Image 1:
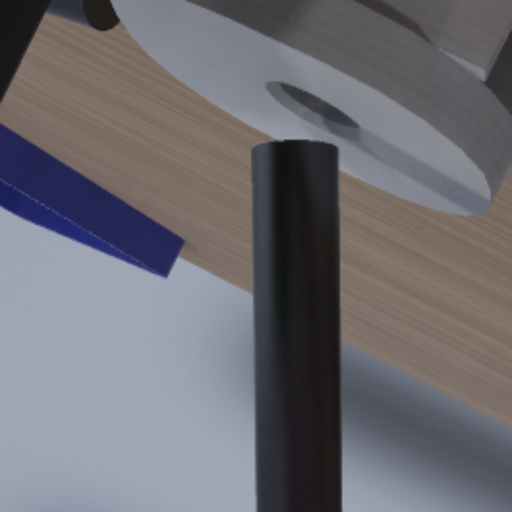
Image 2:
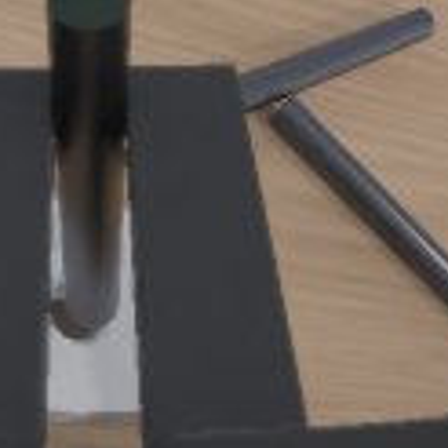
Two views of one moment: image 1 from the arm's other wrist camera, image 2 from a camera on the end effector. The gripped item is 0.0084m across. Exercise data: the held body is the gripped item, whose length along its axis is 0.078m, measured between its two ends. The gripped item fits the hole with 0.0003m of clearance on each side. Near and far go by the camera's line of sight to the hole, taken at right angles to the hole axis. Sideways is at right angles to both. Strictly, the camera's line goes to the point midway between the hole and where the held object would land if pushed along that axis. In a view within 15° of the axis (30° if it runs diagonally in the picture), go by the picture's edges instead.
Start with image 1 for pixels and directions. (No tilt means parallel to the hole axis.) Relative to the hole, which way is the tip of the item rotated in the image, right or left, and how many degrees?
Left, 27 degrees
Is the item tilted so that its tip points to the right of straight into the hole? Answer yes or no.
no
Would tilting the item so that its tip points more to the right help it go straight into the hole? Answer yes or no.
yes
